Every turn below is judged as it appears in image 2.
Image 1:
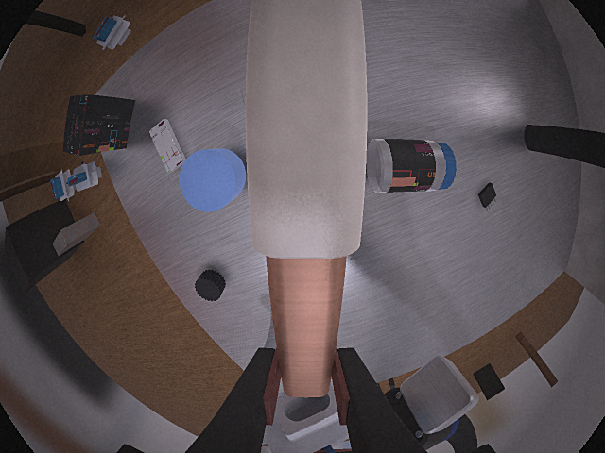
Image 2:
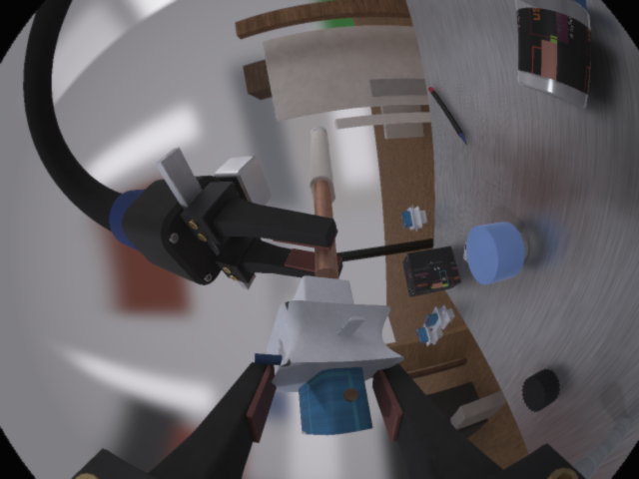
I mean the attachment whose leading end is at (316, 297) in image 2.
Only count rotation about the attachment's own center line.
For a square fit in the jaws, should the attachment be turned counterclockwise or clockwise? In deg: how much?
counterclockwise, 18°
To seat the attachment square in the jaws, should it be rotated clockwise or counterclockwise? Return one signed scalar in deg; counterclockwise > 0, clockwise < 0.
18
